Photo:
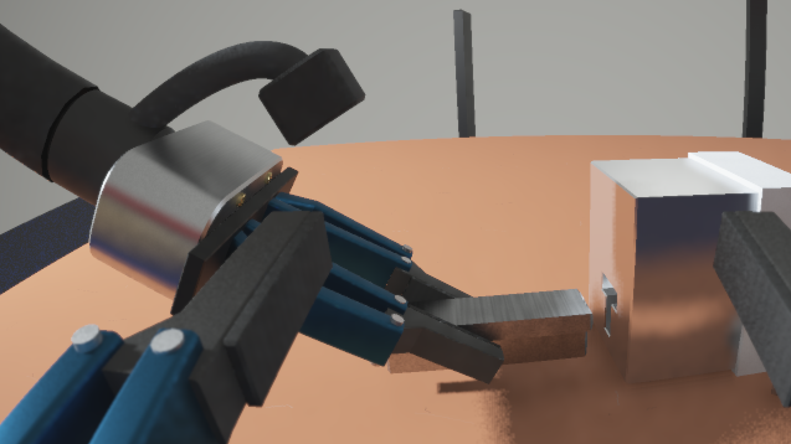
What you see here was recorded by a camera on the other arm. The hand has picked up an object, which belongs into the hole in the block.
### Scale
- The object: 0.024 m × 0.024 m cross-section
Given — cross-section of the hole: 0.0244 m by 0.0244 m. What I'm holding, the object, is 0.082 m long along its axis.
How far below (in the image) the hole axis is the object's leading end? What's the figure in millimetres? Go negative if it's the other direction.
7
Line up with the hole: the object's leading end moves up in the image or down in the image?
Up
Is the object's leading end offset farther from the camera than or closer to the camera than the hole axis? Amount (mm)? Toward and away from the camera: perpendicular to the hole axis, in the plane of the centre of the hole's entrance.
14 mm closer
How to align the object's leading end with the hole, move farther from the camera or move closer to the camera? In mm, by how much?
14 mm farther
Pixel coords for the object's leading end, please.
(585, 326)
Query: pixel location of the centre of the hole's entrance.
(608, 307)
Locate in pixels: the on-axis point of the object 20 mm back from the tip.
(537, 331)
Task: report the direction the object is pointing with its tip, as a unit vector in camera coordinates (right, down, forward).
[0.99, -0.08, 0.12]
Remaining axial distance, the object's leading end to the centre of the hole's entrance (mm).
14 mm
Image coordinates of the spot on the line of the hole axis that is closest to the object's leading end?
(577, 310)
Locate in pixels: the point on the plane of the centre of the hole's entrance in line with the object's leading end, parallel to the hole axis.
(617, 323)
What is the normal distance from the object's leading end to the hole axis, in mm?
15
